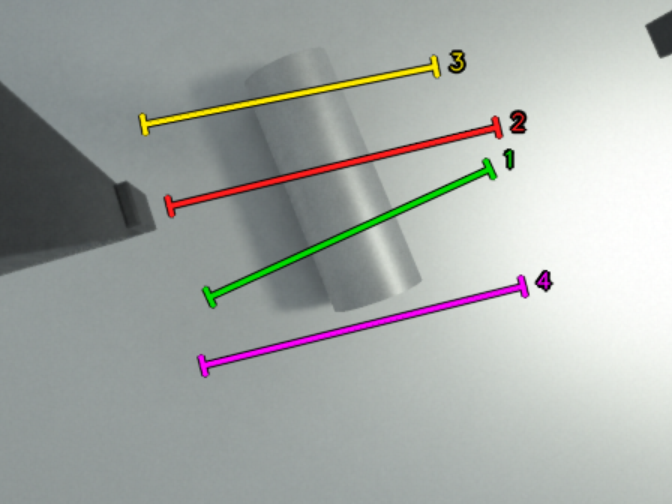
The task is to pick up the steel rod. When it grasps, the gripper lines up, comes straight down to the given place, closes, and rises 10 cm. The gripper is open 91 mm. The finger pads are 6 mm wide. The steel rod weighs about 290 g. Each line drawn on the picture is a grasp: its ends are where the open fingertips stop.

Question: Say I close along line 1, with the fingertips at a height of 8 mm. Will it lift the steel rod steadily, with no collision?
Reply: Yes
